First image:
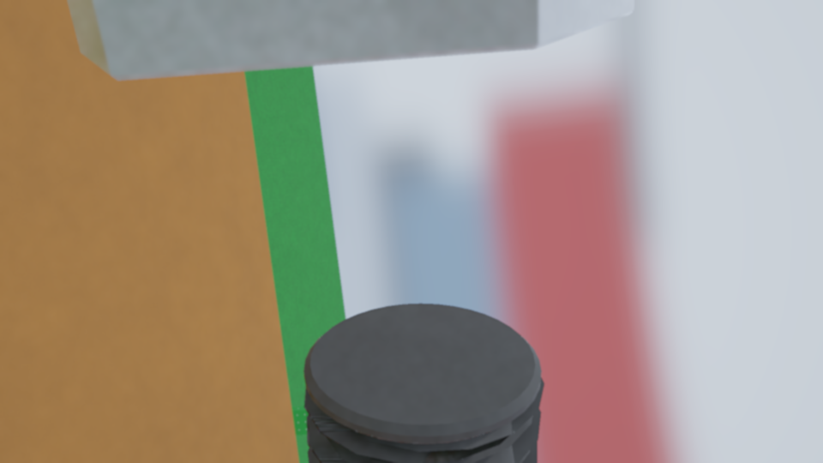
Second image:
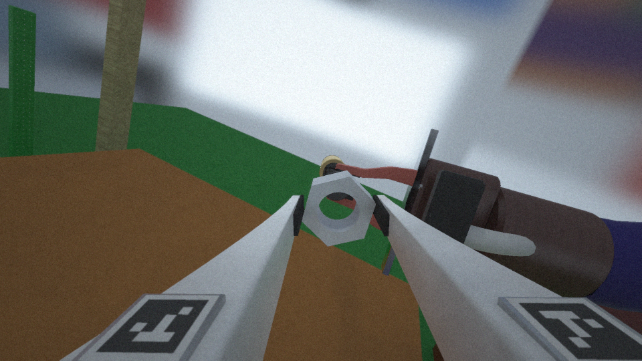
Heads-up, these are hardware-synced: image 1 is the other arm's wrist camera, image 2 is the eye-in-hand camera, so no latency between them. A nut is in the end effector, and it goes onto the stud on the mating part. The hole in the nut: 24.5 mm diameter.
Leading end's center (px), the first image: [354, 35]
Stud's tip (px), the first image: [422, 354]
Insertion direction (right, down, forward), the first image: [0.00, 0.94, 0.35]
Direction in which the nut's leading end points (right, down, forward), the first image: [0.07, 0.93, 0.37]
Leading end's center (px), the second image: [337, 202]
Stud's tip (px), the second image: [336, 186]
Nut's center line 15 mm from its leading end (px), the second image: [338, 209]
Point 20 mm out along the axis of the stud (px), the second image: [337, 190]
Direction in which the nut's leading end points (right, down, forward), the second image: [0.02, -0.22, 0.98]
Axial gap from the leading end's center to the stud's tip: 3.0 cm
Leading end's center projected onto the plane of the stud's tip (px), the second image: [335, 193]
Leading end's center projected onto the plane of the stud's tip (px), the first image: [364, 358]

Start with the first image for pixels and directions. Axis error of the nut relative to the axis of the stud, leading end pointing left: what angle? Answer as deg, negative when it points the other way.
-4.2

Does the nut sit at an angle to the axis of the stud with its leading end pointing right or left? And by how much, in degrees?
4.2° right

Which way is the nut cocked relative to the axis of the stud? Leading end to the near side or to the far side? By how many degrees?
1.0° to the far side

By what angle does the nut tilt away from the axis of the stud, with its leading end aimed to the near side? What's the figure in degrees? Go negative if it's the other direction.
-1.0

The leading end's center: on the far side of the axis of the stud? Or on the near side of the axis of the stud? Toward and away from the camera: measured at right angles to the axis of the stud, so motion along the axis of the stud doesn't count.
Near side

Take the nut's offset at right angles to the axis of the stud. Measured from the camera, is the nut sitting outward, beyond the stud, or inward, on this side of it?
Inward

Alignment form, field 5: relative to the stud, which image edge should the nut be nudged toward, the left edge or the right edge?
Right edge

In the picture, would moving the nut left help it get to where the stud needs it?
No
